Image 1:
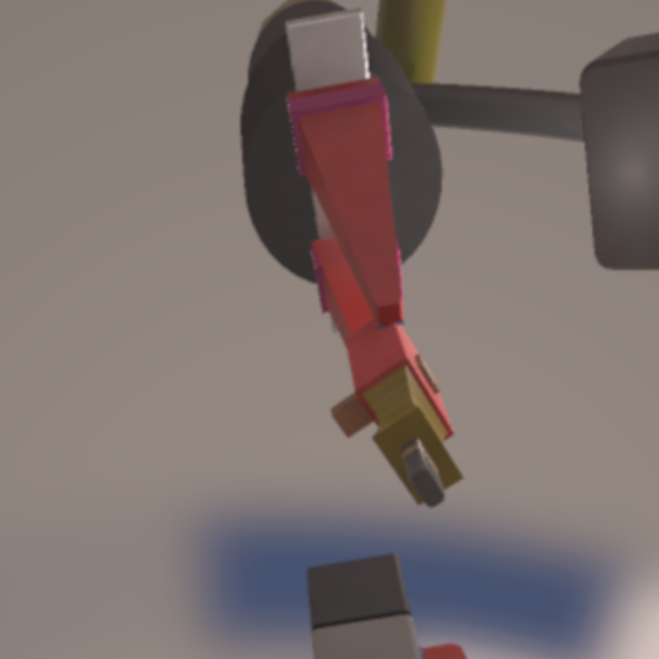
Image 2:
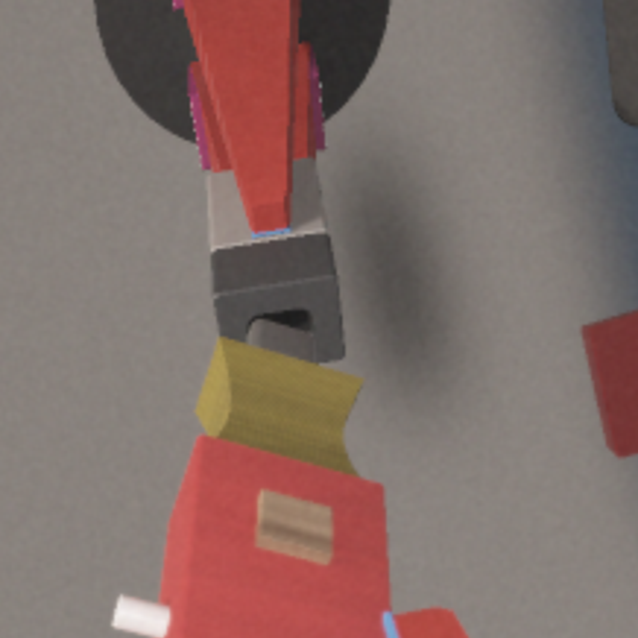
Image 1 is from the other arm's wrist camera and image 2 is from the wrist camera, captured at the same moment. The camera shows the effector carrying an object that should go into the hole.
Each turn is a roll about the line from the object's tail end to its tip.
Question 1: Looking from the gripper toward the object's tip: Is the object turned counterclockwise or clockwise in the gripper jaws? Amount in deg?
25.4 degrees clockwise

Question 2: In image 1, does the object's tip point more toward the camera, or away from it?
Toward

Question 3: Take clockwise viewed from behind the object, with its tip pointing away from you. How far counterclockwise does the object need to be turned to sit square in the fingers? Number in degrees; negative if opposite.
25.4

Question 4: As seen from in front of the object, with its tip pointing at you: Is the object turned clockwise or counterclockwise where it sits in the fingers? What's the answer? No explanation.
Counterclockwise

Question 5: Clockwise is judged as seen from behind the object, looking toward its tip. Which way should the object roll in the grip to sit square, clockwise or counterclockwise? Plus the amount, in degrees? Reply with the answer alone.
25.4 degrees counterclockwise
